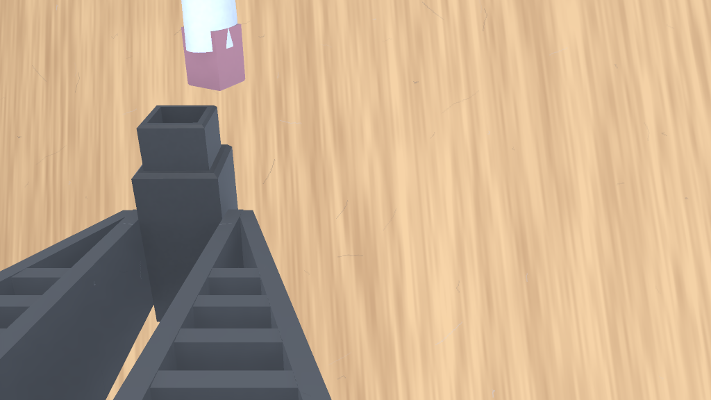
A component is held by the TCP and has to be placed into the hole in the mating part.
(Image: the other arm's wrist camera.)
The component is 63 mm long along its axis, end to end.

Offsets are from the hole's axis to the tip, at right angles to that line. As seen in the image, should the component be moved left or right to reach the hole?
Left

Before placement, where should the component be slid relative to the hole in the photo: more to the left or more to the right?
It should be slid more to the left.

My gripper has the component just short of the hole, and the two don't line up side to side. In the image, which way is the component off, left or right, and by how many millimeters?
Right, 6 mm

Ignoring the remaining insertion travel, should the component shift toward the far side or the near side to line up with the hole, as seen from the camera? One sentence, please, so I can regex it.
It should shift toward the near side.

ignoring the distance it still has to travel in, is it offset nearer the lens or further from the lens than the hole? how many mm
further from the lens, 6 mm

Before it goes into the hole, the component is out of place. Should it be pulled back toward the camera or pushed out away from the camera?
Pulled back
